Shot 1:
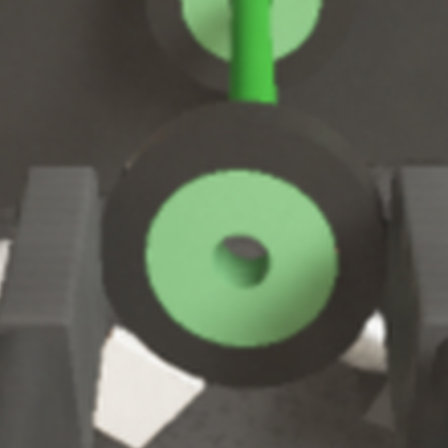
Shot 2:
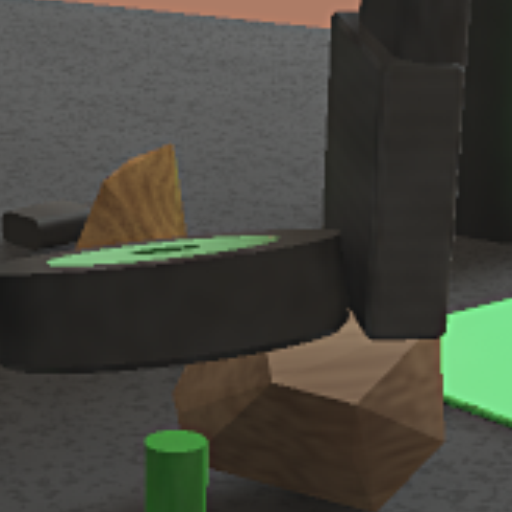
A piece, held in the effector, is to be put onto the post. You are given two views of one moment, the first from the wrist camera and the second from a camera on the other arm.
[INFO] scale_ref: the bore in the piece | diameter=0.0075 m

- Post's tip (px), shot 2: (175, 441)
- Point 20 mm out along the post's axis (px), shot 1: (253, 235)
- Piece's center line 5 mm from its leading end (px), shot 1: (244, 247)
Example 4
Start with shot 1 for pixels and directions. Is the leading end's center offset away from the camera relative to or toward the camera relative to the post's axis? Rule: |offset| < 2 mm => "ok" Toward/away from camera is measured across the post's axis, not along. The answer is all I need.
Away
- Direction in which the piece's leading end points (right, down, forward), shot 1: [0.10, -0.42, 0.90]
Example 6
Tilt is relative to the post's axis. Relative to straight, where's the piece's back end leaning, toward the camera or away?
It's leaning toward the camera.
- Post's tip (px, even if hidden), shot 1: (252, 152)
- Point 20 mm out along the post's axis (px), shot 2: (175, 258)
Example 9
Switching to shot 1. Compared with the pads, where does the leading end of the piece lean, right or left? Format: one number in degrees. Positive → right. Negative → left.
5
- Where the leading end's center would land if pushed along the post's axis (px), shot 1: (248, 182)
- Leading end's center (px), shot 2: (175, 343)
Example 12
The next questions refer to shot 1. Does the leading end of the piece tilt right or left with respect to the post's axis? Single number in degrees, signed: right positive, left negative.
5
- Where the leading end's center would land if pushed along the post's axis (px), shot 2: (175, 457)
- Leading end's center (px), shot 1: (248, 232)
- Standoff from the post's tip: 12.3 mm
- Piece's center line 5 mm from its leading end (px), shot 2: (169, 294)
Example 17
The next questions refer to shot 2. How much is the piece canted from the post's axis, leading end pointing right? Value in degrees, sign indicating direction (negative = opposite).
7
